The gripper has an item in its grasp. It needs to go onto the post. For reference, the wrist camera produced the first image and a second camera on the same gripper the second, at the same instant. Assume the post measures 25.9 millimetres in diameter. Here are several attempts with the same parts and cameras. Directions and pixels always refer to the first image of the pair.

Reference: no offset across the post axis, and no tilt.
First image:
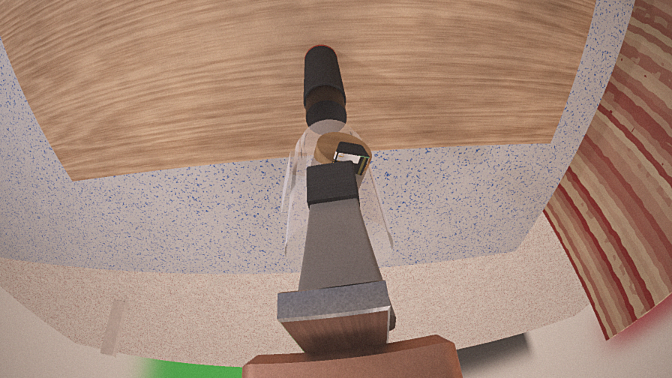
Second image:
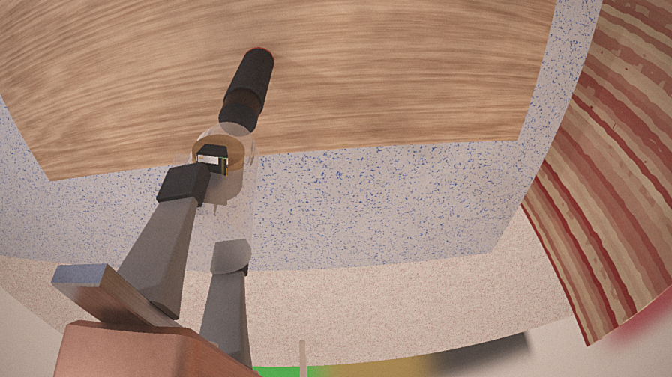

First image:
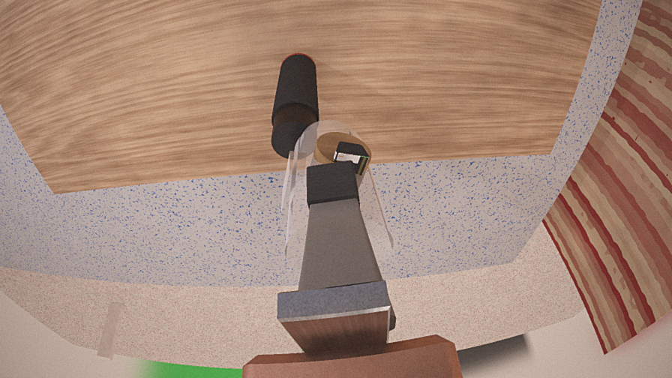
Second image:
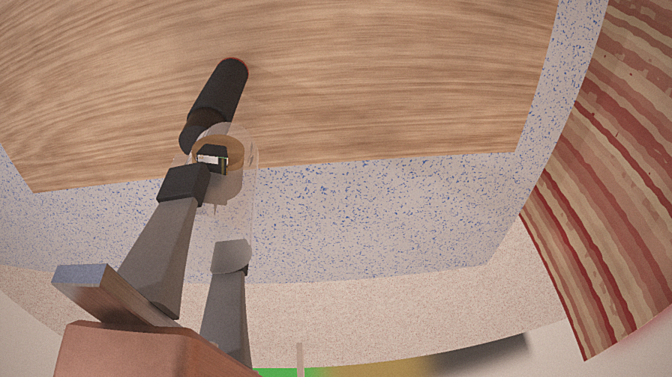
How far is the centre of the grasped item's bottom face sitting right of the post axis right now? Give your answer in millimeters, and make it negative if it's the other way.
+18.7
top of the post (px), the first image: (294, 141)
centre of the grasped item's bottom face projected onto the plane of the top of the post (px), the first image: (328, 142)

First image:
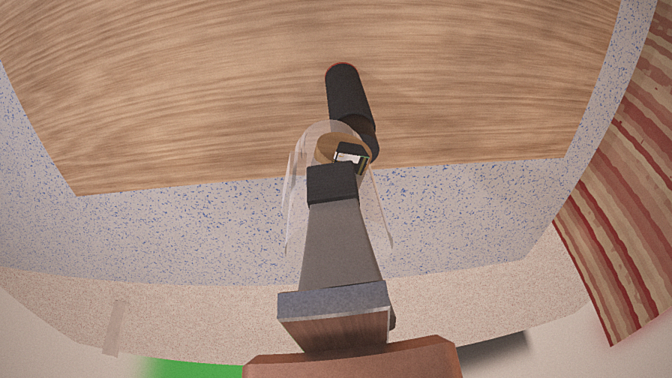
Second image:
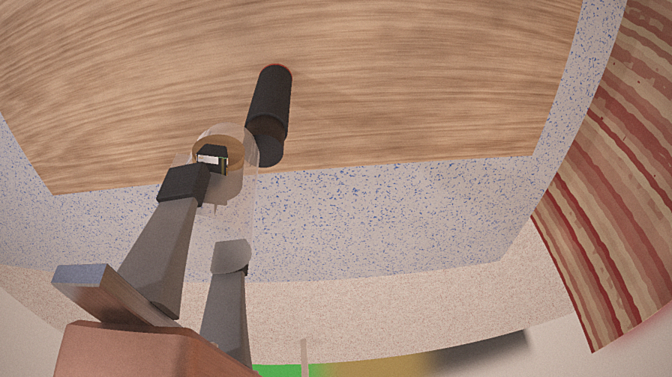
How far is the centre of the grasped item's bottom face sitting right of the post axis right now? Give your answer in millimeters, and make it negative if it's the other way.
-15.8
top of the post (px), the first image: (358, 151)
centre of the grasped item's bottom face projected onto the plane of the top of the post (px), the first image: (328, 138)

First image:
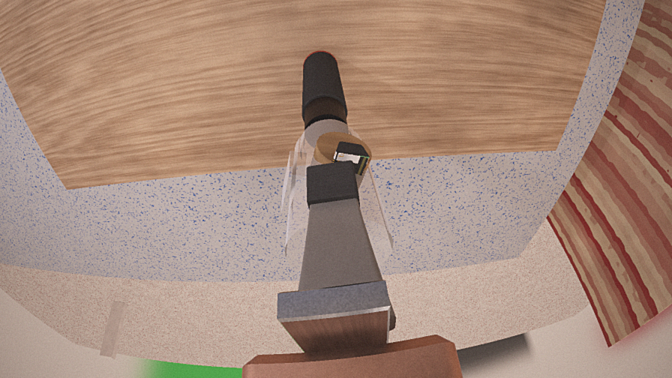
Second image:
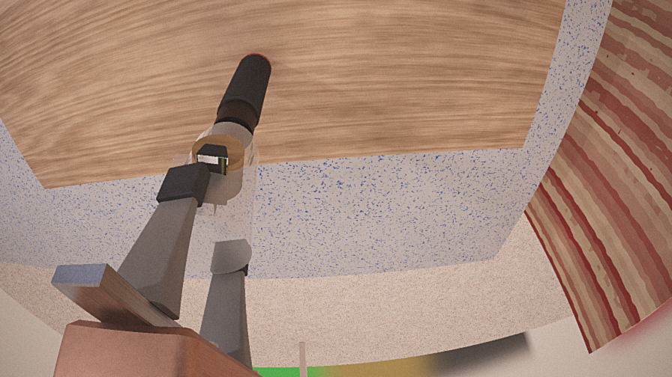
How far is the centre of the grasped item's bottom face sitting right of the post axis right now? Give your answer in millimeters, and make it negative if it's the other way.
+0.5
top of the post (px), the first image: (326, 133)
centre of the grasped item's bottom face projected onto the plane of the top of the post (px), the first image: (327, 132)

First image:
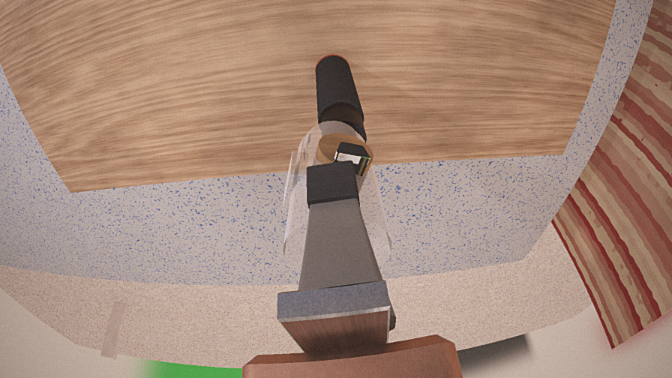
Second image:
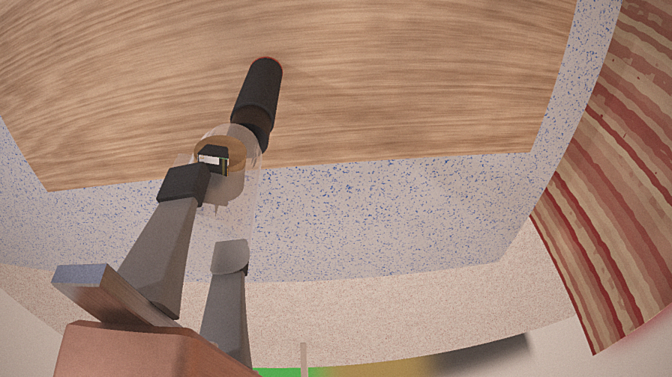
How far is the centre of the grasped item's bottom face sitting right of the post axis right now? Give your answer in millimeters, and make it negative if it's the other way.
-7.3
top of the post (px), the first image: (344, 140)
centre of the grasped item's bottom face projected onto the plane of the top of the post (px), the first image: (331, 139)
